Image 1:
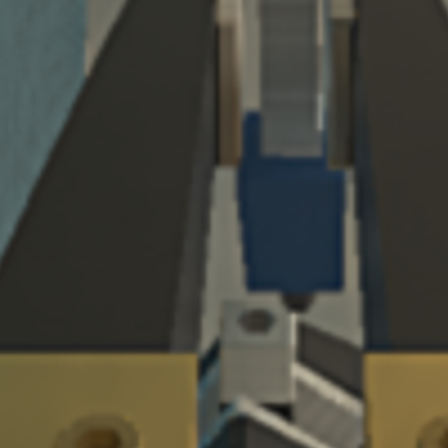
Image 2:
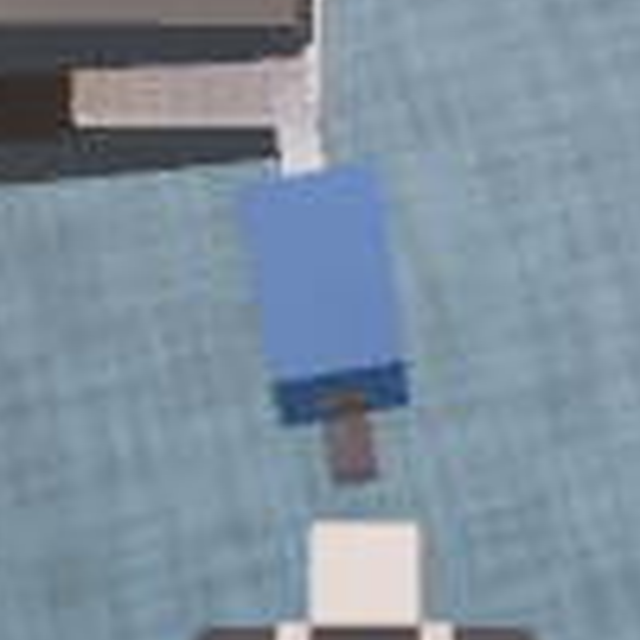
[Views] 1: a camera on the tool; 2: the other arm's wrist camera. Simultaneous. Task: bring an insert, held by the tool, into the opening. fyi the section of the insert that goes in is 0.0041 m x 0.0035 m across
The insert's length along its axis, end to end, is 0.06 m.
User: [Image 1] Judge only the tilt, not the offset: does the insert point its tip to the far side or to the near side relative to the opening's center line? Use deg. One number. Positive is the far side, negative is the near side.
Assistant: 9

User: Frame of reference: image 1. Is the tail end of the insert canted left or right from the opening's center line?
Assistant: Left

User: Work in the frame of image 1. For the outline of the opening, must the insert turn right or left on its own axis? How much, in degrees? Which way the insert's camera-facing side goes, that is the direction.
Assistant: Hard to tell from this view: probably between 5° left and 25° right. A closer look or another angle would help.

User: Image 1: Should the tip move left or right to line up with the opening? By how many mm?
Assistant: Left, 4.6 mm

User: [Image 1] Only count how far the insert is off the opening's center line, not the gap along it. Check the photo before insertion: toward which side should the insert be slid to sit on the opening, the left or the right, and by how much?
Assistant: The left, 4.6 mm

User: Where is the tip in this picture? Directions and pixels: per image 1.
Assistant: [298, 301]

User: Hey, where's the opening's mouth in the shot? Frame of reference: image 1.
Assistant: [257, 320]

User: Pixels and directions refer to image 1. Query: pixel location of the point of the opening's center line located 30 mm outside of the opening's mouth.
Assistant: [258, 79]

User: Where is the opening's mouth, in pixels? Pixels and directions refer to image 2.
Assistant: [364, 534]

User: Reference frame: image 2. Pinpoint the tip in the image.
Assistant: [355, 478]

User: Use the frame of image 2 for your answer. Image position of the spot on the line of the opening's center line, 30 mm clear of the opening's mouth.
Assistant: [364, 160]

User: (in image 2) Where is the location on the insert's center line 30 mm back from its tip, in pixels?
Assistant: [294, 112]

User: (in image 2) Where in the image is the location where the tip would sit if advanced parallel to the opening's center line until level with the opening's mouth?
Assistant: [355, 519]

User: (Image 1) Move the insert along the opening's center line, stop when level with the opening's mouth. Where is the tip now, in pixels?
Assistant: [297, 324]
